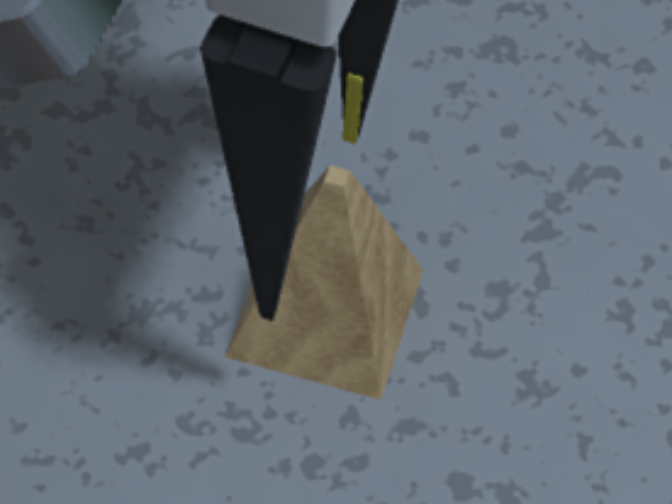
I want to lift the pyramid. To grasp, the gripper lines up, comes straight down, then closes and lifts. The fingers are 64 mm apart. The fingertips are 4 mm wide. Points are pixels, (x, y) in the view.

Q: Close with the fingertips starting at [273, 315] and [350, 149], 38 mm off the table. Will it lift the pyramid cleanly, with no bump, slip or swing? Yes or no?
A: Yes
